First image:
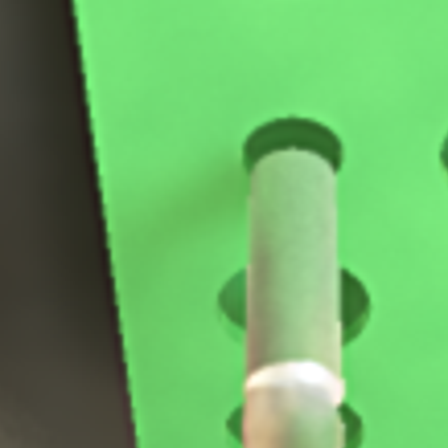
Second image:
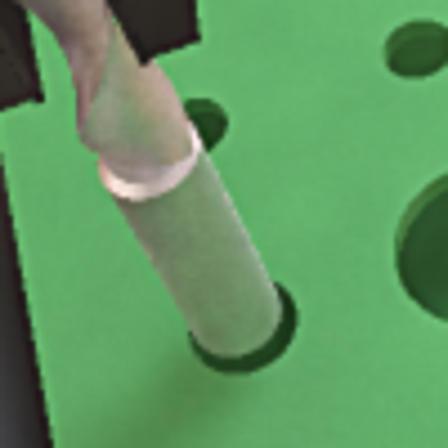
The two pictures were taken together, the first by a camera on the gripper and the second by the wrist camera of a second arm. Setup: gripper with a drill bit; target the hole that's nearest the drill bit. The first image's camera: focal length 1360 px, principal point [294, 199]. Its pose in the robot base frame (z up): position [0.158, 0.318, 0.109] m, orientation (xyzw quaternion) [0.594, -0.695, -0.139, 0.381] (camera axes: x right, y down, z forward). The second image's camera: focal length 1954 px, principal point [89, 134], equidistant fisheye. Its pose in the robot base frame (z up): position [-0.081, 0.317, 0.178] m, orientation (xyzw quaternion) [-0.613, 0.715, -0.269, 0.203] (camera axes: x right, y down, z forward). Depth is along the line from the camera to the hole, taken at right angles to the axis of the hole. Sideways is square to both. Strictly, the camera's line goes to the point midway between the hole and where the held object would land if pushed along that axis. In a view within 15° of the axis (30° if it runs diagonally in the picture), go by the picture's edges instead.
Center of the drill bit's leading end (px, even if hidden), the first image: [292, 175]
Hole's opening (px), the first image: [292, 155]
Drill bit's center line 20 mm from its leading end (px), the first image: [292, 290]
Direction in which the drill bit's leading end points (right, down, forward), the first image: [0.00, -0.69, 0.72]
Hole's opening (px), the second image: [243, 324]
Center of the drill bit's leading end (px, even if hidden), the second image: [238, 319]
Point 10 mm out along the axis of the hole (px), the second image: [220, 283]
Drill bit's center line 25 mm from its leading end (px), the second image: [177, 207]
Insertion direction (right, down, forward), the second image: [0.32, 0.55, 0.77]
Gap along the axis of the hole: 2.8 mm
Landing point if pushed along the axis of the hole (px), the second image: [244, 330]
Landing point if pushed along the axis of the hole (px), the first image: [292, 160]
